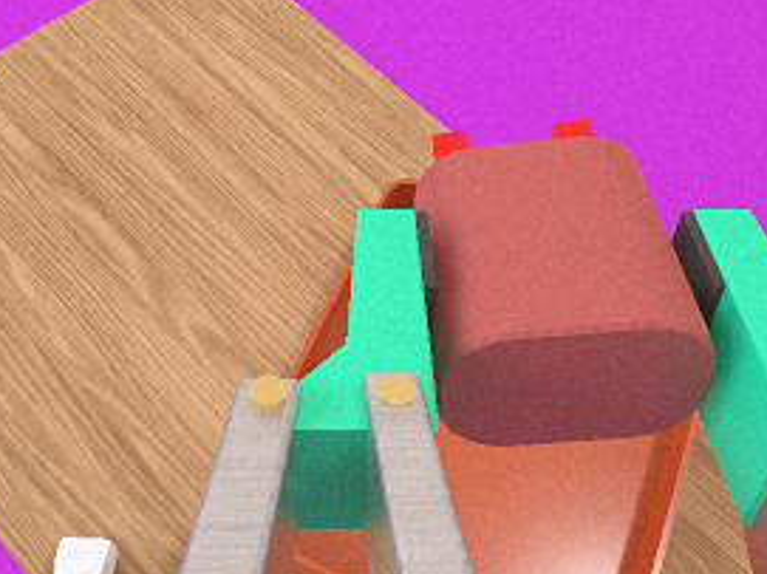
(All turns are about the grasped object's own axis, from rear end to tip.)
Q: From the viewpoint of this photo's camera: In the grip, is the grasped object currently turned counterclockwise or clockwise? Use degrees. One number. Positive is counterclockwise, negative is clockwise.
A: 7

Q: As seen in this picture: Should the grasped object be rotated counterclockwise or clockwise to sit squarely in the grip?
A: clockwise

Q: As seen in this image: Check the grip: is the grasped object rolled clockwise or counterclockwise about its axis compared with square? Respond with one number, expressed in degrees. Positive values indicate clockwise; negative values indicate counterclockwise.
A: -7
